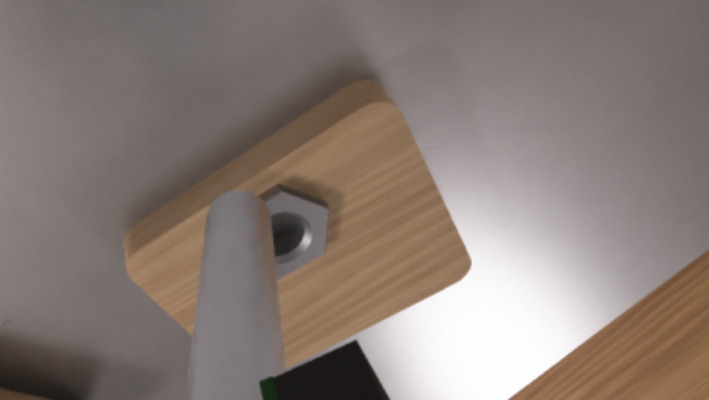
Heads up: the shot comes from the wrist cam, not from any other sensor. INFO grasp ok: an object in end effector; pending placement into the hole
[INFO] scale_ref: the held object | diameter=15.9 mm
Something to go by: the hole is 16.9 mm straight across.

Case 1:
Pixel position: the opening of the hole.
x=279, y=239
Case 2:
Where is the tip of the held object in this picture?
x=238, y=221
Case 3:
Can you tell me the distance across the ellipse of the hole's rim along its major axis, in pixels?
56 px
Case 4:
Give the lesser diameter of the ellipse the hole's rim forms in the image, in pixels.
41 px
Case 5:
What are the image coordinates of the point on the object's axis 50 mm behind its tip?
x=237, y=329
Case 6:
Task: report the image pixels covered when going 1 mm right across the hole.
3.3
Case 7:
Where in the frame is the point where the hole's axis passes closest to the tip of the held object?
x=299, y=298
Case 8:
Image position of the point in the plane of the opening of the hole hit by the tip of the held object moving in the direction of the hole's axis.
x=221, y=163
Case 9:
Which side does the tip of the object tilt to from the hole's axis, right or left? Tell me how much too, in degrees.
right, 6 degrees
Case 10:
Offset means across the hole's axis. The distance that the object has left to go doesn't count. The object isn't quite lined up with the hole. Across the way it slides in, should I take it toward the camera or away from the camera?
away
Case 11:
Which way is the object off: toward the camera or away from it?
Toward the camera, 33 mm.
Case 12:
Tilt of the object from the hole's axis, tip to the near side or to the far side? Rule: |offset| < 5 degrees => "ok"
far side
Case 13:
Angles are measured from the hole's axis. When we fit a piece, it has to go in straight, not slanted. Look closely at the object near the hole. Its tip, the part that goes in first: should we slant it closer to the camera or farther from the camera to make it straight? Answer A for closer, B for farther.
A
